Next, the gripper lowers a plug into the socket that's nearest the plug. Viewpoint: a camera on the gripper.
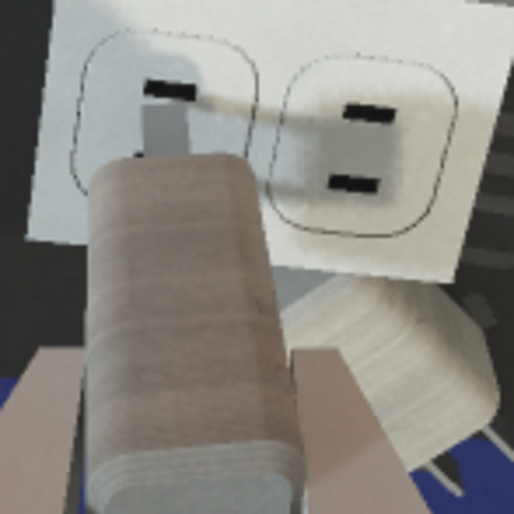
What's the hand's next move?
Tilt the plug's back end 6° to the left and 3° nearer to the camera, pivoting on its tip. Turn it 7° clockwise, as seen from its back end. Shift the plug 0.6 mm nearer to the camera. Then guide it straight in.

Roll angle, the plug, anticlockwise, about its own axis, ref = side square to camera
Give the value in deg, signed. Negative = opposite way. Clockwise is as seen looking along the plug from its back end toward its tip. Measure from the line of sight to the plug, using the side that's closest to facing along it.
-4
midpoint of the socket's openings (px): (164, 126)
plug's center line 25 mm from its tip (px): (173, 282)
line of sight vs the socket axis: 37°
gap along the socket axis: 2.8 mm
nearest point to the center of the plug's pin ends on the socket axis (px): (163, 139)
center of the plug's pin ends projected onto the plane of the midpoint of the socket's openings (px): (163, 130)
